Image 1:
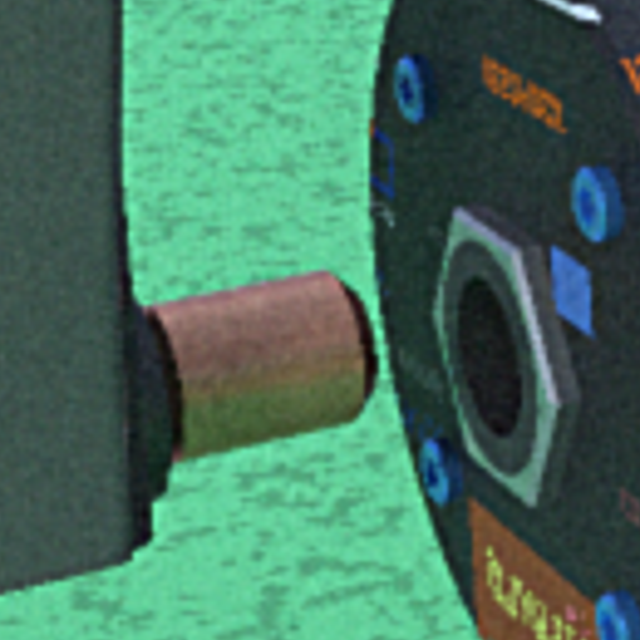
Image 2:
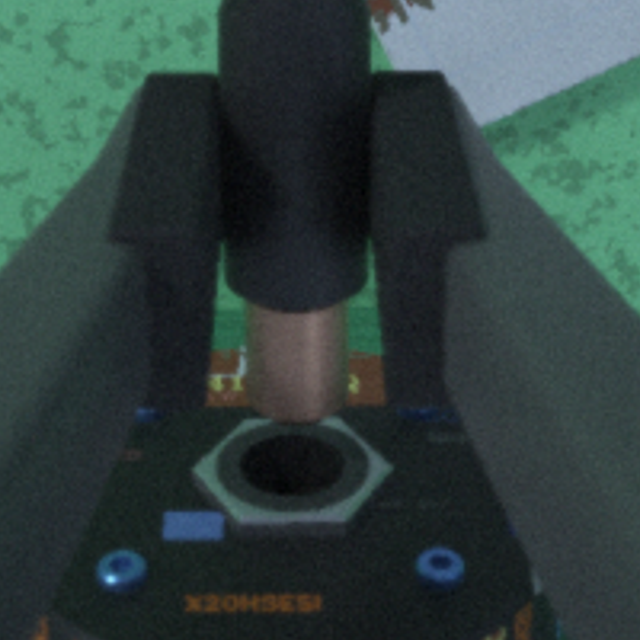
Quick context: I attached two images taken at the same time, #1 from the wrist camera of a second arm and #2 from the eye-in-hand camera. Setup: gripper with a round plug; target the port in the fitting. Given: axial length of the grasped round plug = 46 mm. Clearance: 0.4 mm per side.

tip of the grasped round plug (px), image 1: [358, 341]
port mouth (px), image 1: [489, 357]
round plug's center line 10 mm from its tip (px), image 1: [201, 375]
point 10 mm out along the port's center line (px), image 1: [338, 391]
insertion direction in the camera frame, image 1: [0.87, -0.13, 0.48]
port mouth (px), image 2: [292, 464]
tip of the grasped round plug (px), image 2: [297, 406]
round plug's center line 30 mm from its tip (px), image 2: [295, 111]
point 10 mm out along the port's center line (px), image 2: [291, 375]
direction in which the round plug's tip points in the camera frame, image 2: [0.01, 0.94, 0.33]
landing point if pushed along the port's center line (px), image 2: [298, 481]
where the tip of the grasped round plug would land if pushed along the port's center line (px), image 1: [483, 314]

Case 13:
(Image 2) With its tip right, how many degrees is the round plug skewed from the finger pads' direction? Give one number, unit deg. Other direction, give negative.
0.0

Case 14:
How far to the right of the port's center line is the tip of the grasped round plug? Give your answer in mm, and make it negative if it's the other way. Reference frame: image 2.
1

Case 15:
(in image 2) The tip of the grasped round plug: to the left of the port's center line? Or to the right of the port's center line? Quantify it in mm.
right, 1 mm

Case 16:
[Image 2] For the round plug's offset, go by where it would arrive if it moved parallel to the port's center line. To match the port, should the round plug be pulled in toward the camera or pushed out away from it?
Pushed out

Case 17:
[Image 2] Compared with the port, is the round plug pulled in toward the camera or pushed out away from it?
Pulled in

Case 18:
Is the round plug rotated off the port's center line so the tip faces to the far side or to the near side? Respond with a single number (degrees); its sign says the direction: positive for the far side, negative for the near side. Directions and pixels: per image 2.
0.0
